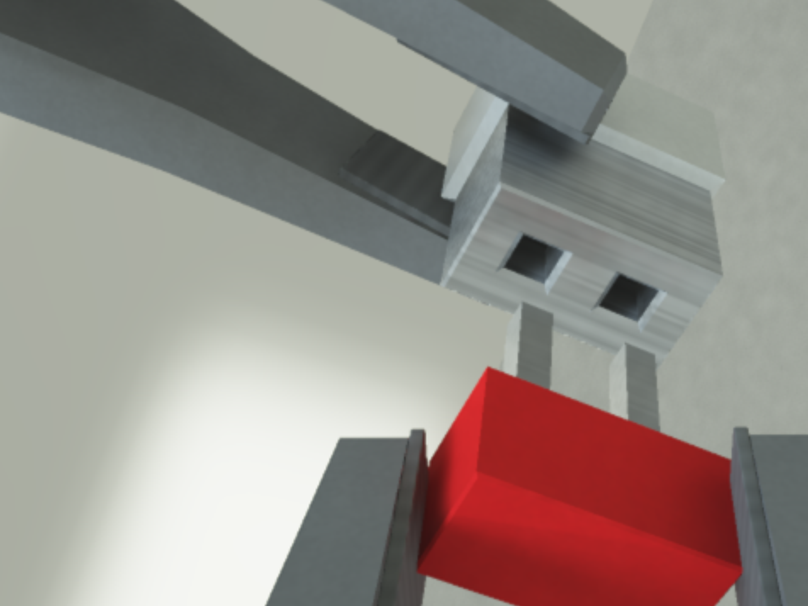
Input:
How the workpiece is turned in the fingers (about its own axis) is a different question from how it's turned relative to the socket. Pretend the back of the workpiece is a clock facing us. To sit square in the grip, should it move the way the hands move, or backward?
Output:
It should move backward, 27°.
